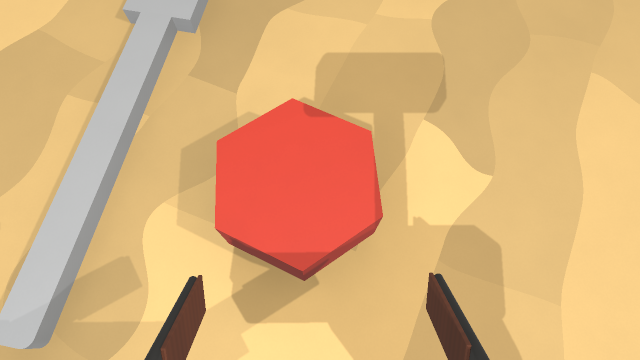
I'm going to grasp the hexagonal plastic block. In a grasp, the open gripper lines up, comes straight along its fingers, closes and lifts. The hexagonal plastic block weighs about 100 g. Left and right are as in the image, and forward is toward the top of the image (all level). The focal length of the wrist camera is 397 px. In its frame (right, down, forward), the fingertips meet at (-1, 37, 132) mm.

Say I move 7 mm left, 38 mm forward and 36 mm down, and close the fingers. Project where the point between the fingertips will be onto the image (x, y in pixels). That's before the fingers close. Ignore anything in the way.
(300, 212)

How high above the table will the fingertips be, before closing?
13 mm

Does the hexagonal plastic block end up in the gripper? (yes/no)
yes

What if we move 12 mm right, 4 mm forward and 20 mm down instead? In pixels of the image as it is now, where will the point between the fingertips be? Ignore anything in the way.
(348, 287)

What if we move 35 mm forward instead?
(316, 191)

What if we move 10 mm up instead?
(316, 288)

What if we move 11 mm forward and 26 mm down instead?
(316, 270)

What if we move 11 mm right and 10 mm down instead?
(347, 296)

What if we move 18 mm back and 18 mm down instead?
(316, 350)

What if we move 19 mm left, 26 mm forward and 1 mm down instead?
(263, 216)
